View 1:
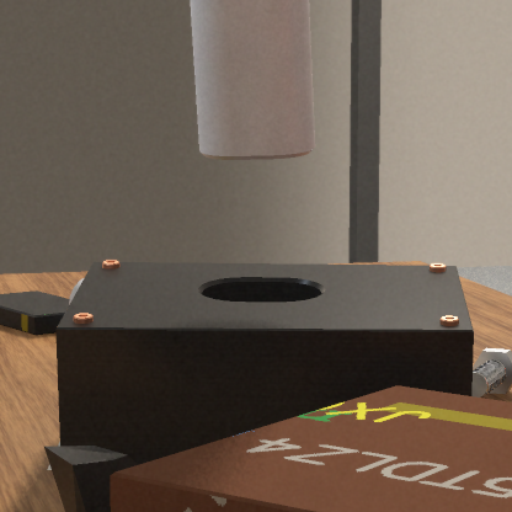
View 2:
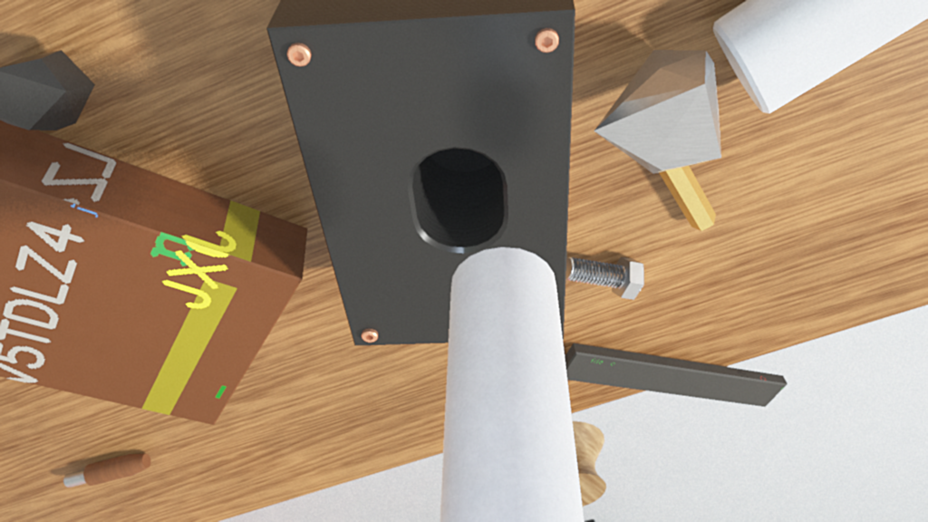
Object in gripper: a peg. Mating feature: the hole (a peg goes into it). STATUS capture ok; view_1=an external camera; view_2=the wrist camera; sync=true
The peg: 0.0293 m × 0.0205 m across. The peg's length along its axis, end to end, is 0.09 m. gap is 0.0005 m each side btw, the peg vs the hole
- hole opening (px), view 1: [262, 289]
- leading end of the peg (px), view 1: [257, 152]
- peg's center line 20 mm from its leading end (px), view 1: [253, 74]
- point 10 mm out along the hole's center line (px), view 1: [261, 251]
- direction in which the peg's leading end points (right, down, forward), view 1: [0.01, 0.96, 0.27]
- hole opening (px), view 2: [459, 203]
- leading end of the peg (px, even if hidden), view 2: [503, 299]
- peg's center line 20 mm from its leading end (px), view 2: [506, 377]
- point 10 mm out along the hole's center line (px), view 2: [457, 231]
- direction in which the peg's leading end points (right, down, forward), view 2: [0.02, -0.65, 0.76]
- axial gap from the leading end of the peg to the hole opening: 33.4 mm
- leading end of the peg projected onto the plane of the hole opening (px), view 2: [501, 197]
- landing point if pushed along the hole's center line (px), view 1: [258, 278]
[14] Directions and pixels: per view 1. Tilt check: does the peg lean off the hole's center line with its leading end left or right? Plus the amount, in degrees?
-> 3 deg right
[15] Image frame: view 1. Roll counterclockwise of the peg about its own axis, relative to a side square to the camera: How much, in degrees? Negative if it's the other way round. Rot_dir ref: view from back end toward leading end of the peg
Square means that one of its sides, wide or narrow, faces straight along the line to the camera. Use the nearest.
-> -4
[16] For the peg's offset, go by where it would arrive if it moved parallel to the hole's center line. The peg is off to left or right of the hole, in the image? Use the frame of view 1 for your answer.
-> Left
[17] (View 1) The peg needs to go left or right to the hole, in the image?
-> Right
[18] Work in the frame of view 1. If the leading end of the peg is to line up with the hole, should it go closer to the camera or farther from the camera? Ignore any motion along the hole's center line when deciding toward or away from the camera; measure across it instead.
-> closer
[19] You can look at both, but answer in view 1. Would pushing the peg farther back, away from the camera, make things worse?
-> Yes
